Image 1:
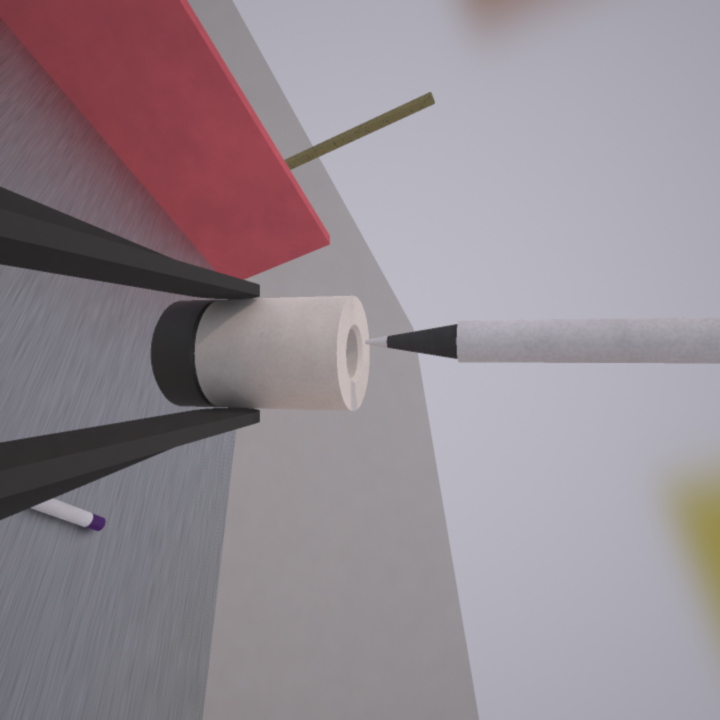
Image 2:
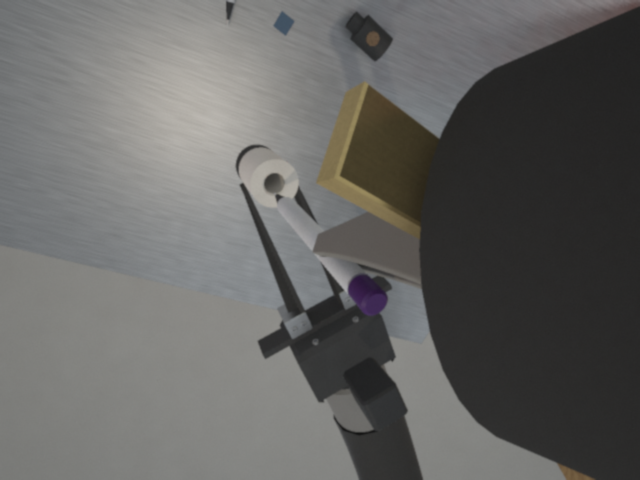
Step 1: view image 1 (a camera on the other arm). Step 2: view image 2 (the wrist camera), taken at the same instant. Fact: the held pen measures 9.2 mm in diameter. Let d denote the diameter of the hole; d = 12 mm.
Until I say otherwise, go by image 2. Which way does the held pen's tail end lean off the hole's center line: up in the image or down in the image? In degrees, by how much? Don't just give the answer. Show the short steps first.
Leading end at [274, 193]
50 mm back along its center line: [303, 225]
If it were straight, that would be at [303, 225]
The difference has a component of 0.0 px down in the image
At about 2.07 px/mm, that's 0.0 / 2.07 = 0.0 mm
Its tail end leans asin(0.0 / 50) = 0° that way
=> 0°
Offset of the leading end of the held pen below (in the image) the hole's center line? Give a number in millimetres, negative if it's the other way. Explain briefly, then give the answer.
Leading end at [274, 193], hole at [274, 183]
Gap along the axis ≈ 3.7 mm
Pushed straight in, it lands at [273, 191]
Its miss has a component of 7.6 px down in the image
Scale that way ≈ 1.73 px/mm
Offset = 7.6 / 1.73 = 4.4 mm
=> 4.4
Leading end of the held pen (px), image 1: [365, 342]
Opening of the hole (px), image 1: [354, 353]
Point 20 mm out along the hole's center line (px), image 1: [438, 353]
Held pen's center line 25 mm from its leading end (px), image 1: [475, 341]
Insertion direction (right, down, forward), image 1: [-0.97, 0.00, 0.26]
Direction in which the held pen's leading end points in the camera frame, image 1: [-0.97, 0.00, 0.26]
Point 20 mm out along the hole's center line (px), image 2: [284, 194]
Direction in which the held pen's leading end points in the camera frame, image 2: [-0.37, -0.39, 0.85]
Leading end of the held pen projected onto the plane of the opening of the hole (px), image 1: [350, 342]
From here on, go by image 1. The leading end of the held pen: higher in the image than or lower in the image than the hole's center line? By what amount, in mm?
2.7 mm higher
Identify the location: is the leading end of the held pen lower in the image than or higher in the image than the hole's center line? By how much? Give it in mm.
2.7 mm higher
